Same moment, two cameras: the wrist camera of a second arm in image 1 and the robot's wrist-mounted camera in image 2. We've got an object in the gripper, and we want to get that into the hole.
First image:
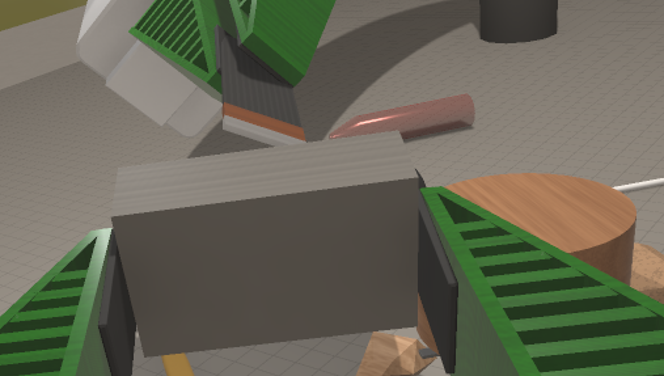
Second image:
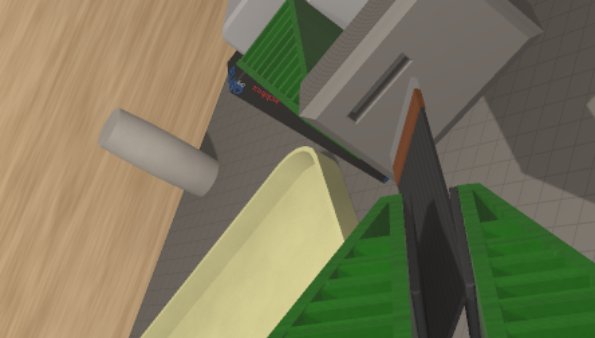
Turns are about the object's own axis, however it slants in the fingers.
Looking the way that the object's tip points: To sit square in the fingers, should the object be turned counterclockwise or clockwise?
counterclockwise

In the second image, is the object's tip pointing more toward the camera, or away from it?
away
